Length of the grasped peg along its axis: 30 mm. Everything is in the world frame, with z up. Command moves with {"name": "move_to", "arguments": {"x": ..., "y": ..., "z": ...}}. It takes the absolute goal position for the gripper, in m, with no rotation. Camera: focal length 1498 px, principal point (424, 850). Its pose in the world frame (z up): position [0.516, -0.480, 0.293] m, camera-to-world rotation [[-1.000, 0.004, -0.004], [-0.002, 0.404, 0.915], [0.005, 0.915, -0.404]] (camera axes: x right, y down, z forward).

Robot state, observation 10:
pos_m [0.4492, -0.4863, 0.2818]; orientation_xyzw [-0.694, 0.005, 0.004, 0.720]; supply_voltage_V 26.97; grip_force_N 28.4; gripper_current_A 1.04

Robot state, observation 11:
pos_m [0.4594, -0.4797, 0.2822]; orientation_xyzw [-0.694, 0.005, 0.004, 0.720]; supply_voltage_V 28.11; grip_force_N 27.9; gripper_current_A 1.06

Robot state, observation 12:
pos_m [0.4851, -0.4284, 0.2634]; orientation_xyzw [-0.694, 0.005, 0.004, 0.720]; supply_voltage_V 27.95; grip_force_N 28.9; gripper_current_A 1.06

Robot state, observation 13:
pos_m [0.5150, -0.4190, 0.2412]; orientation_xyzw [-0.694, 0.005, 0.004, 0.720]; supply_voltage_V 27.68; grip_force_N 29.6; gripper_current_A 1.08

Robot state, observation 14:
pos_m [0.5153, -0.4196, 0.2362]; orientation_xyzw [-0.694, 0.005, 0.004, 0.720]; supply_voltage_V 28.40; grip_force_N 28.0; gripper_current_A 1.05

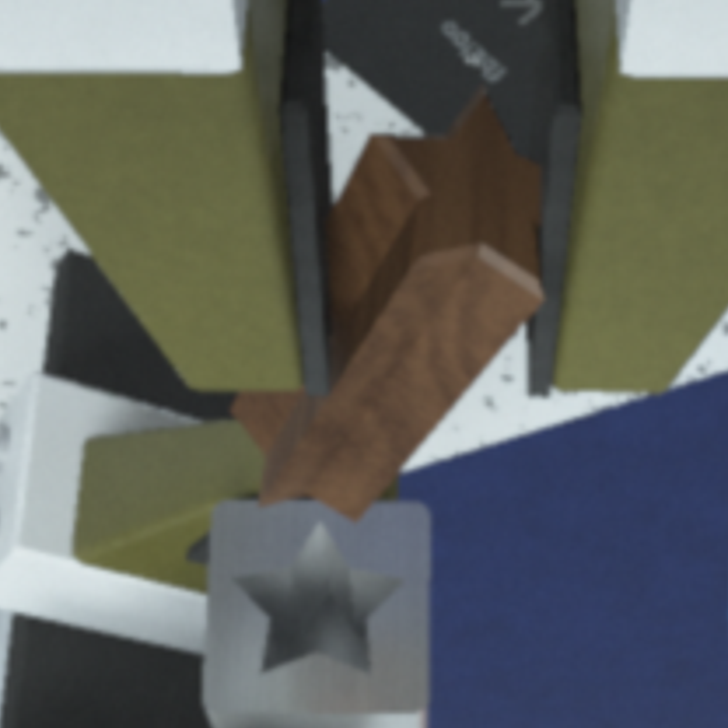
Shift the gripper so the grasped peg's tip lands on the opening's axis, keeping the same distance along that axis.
{"name": "move_to", "arguments": {"x": 0.5157, "y": -0.4192, "z": 0.2389}}
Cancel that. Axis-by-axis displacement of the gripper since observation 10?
[0.0661, 0.0667, -0.0456]
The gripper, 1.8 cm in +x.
{"name": "move_to", "arguments": {"x": 0.5333, "y": -0.4196, "z": 0.2362}}
